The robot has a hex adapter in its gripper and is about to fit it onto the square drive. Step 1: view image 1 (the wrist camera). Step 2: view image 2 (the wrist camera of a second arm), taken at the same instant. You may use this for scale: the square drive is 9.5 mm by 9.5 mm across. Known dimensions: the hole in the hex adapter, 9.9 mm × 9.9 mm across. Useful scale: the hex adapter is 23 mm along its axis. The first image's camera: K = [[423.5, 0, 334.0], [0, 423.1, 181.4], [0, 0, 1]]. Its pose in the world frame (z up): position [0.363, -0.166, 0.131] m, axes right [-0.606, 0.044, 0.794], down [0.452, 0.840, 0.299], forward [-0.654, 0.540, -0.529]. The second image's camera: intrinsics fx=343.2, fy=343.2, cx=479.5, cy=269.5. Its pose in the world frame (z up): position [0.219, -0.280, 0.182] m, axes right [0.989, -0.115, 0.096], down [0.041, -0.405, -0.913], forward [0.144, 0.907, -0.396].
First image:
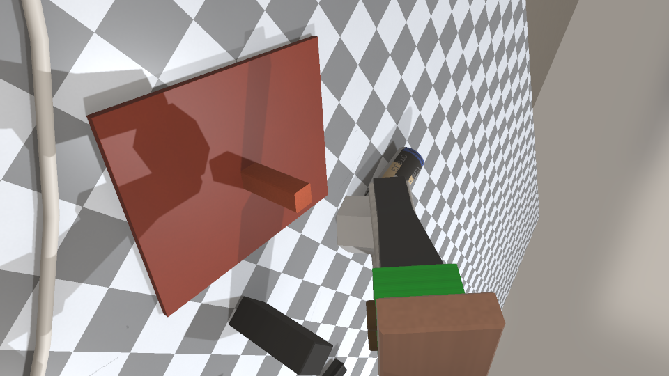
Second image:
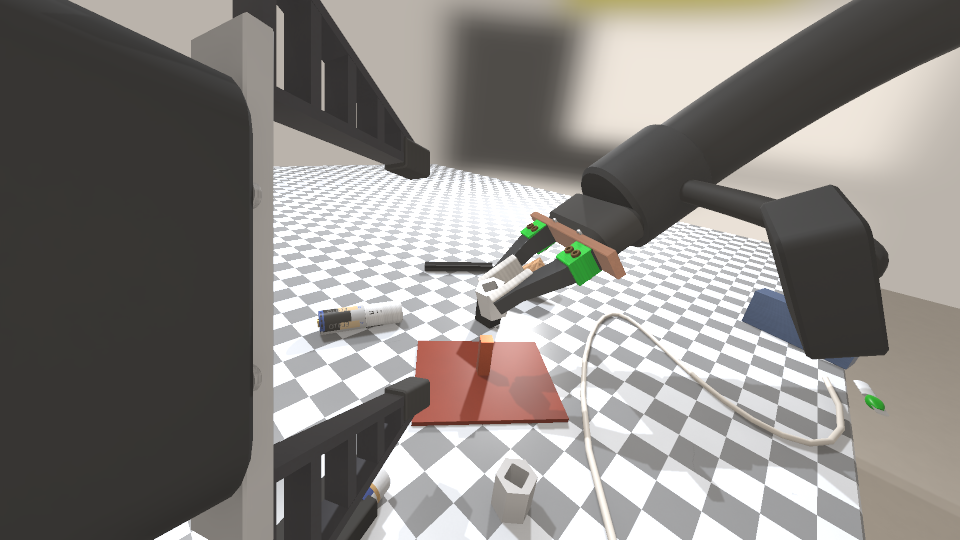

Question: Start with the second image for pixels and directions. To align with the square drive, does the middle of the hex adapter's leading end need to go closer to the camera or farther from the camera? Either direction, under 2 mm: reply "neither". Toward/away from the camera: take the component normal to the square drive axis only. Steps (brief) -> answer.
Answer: The second image: leading end at (495, 311), square drive at (486, 338)
The first image: leading end at (346, 224), square drive at (303, 198)
Let g be the gap along the axis, d the offset away from the second image's camera, and s the offset to the right in the second image
s ≈ 3.5 mm
In the second image it looks 20.0 mm out along the axis: 0.82 g + 0.57 d = 20.0
In the first image it looks 2.6 mm across the axis (down is positive): 0.85 d + 0.52 s = 2.6
Solving: g = 23.8 mm, d = 0.9 mm
Final answer: neither
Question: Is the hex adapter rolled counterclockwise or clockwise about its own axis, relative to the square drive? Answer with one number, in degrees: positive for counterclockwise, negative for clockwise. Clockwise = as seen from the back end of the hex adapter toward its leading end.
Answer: +8
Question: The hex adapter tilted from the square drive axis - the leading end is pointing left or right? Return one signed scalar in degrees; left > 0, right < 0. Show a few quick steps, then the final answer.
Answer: Leading end at (495, 311)
20 mm back along its center line: (490, 289)
If it were straight, that would be at (498, 286)
The difference has a component of 7.2 px left
At about 1.45 px/mm, that's 7.2 / 1.45 = 5.0 mm
Its back end leans asin(5.0 / 20) = 14° that way, so its leading end points right
Final answer: -14
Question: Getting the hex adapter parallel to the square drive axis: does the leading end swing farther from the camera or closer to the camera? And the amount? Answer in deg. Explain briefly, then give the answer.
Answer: Leading end at (495, 311)
20 mm back along its center line: (490, 289)
If it were straight, that would be at (498, 286)
The difference has a component of 2.7 px closer to the camera
At about 0.63 px/mm, that's 2.7 / 0.63 = 4.3 mm
Its back end leans asin(4.3 / 20) = 12° that way, so its leading end points farther from the camera
Final answer: 12 deg closer
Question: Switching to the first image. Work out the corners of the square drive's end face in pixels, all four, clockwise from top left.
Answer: (294, 193), (310, 182), (311, 202), (296, 213)
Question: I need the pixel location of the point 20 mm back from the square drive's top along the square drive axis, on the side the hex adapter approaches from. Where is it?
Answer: (344, 215)
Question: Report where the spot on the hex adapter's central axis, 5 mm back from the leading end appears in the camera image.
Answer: (359, 224)
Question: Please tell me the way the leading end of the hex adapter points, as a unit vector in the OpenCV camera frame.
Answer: [-0.92, -0.02, 0.40]
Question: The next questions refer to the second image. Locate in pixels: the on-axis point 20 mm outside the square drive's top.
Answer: (489, 315)
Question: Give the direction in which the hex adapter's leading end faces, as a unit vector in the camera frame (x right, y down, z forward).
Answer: [0.18, 0.81, 0.56]
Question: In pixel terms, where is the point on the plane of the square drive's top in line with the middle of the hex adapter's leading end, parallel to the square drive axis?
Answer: (491, 338)
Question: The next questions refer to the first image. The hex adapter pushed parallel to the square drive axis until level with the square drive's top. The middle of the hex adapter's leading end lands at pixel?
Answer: (297, 202)
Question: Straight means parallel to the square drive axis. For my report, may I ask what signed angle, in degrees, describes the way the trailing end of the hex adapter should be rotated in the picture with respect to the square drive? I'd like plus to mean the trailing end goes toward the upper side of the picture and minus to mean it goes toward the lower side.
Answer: -18°
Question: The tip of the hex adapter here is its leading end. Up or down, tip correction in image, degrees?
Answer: Up 18°
